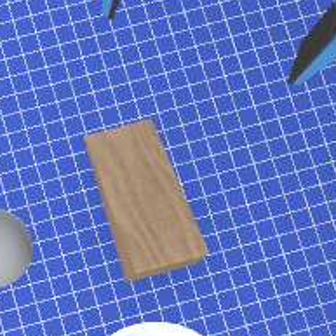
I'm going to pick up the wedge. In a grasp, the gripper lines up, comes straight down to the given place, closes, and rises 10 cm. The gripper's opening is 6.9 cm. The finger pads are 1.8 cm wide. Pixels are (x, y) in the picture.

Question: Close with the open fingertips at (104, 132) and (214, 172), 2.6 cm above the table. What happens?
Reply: The fingers miss it, and close on air.
